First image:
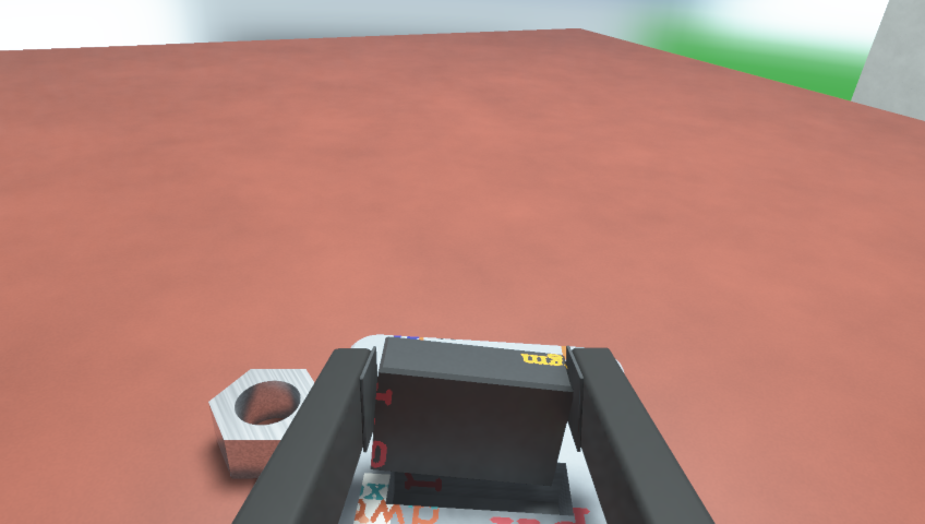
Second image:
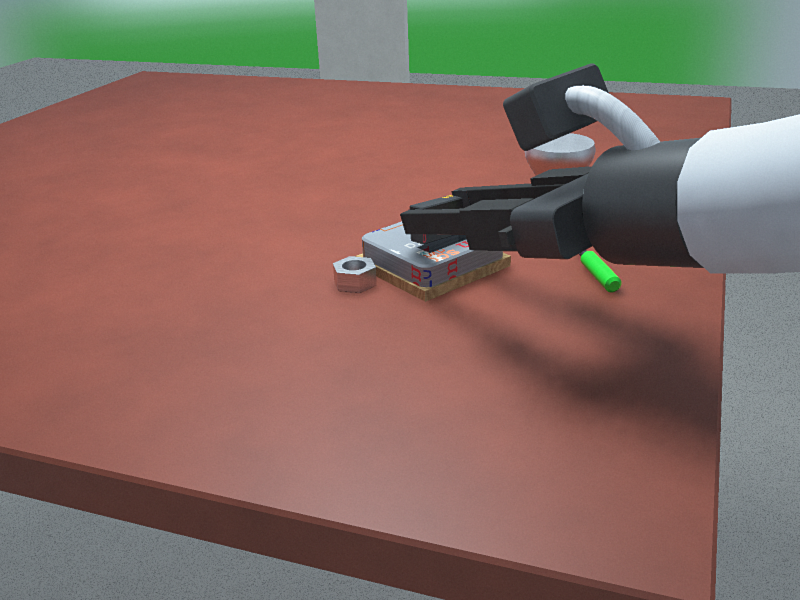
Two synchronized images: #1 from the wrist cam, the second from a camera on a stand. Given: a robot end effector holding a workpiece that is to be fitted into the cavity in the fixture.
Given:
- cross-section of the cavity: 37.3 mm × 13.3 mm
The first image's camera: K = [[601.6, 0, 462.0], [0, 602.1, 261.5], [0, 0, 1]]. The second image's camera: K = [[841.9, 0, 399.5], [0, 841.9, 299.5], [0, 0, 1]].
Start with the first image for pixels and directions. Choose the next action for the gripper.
Tilt the workpiece's upper end 4° left and 6° toward the camera, pivoting on its bottom. Move the workpiece 4 mm right and 2 mm toward the camera. Then push it straight in.
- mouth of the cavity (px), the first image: (479, 482)
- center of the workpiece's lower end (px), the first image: (461, 459)
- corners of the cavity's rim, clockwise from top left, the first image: (394, 452), (566, 462), (573, 515), (385, 504)
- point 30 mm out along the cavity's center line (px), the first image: (491, 370)
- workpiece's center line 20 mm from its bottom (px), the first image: (473, 379)
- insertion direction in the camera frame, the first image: [-0.05, 0.86, 0.50]
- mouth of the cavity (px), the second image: (444, 242)
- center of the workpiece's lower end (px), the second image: (437, 237)
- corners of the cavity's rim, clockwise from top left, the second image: (416, 247), (458, 231), (471, 237), (429, 253)
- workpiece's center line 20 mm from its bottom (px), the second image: (436, 207)
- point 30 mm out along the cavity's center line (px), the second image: (443, 199)
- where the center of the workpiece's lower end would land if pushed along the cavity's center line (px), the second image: (437, 243)
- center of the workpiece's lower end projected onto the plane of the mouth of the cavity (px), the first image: (460, 472)

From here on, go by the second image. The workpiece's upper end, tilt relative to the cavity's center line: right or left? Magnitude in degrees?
left, 1°
